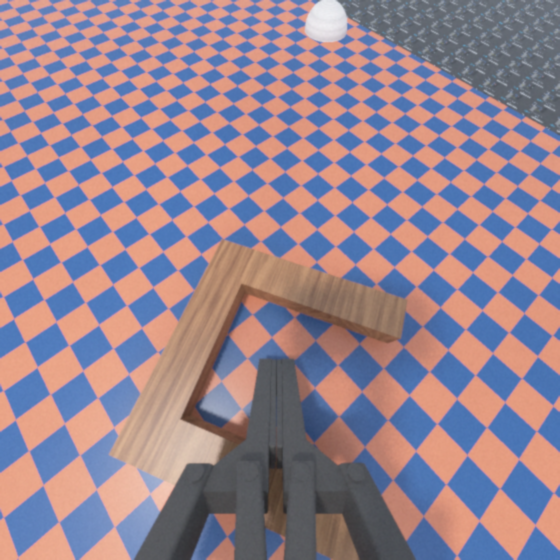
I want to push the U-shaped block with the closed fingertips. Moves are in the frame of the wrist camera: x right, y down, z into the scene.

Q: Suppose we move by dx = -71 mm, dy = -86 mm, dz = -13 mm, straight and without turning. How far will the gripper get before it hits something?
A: About 28 mm

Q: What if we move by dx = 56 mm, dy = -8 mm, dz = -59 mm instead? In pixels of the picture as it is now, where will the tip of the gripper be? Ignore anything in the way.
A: (523, 424)

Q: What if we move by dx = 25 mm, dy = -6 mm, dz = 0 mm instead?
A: (331, 355)
